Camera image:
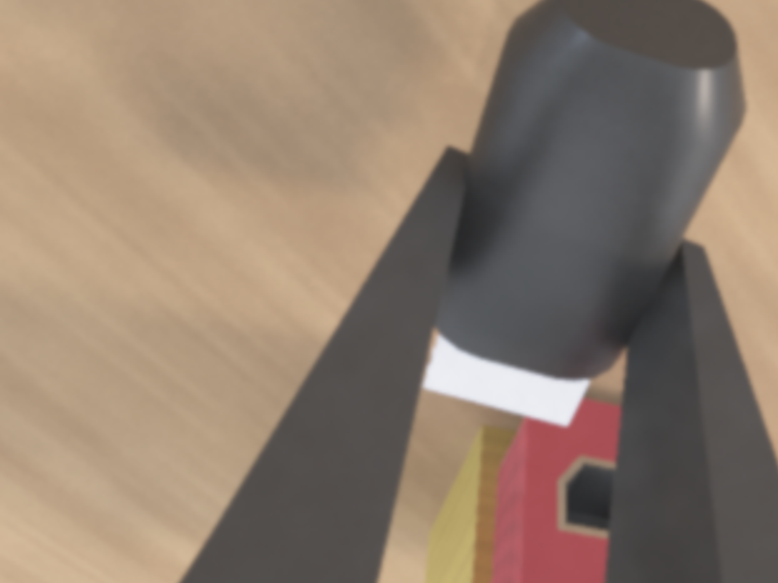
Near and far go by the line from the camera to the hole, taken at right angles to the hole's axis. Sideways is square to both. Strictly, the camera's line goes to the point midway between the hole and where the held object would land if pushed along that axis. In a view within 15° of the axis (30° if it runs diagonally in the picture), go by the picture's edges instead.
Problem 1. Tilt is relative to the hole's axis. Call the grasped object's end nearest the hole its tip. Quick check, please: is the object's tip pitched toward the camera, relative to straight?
No

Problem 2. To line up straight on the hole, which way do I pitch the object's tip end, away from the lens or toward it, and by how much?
Toward the lens, 7°

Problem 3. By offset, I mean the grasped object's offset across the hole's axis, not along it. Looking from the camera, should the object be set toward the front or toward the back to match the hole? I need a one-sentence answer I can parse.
It should be set toward the back.

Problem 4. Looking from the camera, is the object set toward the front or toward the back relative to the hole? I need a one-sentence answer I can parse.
It is set toward the front.

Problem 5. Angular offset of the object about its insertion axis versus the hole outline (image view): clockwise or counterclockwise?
clockwise

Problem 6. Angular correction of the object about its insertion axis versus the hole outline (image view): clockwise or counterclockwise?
counterclockwise

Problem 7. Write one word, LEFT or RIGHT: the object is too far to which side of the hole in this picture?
LEFT
